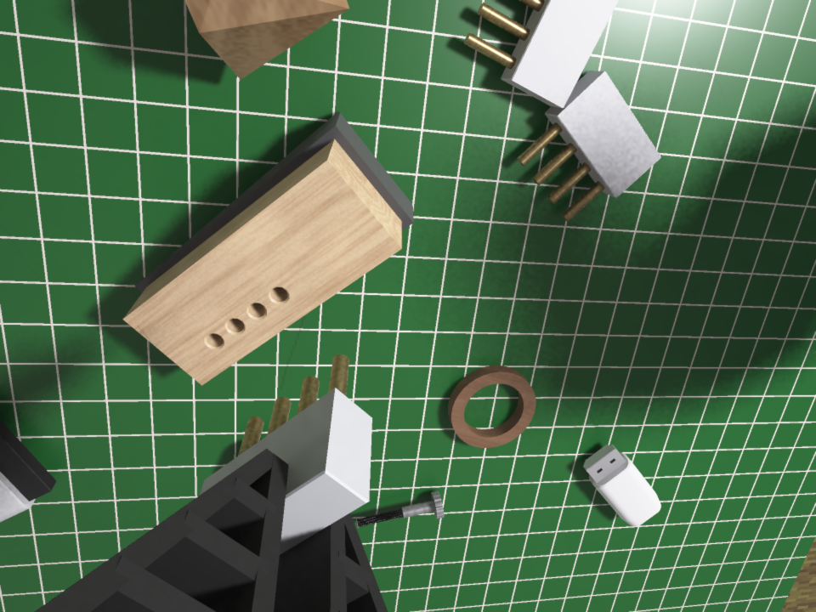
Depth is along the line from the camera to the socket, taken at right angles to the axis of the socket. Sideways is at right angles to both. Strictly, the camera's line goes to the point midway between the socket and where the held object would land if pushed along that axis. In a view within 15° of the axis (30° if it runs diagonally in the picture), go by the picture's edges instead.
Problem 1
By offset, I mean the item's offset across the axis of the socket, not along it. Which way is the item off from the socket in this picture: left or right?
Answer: right
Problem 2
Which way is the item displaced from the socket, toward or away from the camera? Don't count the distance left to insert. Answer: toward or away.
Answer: toward
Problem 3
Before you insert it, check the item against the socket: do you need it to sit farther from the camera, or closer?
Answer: Farther
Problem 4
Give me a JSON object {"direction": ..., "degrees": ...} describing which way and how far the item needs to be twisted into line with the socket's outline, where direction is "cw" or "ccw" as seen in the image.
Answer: {"direction": "cw", "degrees": 4}
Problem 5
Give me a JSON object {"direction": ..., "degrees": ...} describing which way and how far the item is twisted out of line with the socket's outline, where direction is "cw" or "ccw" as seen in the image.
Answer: {"direction": "ccw", "degrees": 4}
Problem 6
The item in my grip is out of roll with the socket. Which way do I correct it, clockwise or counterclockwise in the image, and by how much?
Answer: Clockwise, by 4°.
